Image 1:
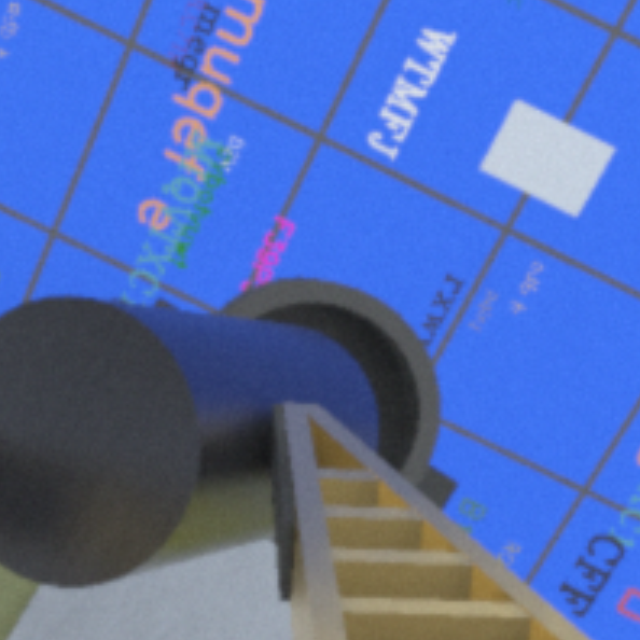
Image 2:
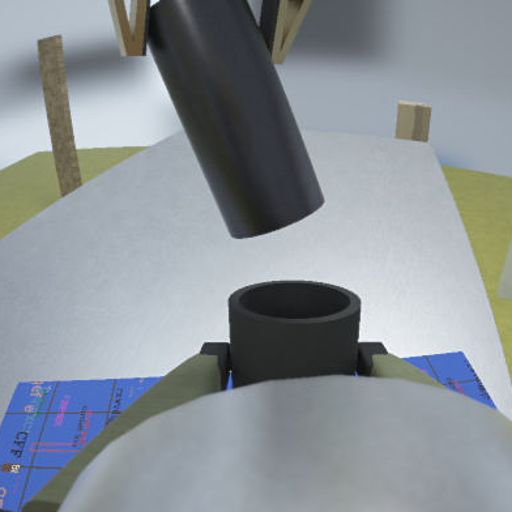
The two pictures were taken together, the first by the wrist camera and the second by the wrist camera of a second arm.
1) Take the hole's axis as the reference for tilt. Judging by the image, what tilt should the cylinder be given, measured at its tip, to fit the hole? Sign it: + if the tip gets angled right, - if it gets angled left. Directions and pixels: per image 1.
-21°
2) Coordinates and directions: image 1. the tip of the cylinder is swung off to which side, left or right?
right
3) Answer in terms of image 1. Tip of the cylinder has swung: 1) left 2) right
2
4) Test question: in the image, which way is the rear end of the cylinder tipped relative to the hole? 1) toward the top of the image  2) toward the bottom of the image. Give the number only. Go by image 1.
1
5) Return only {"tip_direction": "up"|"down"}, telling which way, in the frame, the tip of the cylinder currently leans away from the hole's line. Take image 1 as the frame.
{"tip_direction": "down"}
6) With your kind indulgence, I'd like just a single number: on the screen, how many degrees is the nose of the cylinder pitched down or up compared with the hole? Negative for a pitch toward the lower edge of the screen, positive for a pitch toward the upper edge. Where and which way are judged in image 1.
-5°
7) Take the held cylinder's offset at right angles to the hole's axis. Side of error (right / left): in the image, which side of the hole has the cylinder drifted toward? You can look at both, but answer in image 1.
Left
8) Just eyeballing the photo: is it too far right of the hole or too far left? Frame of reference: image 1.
It's too far left.
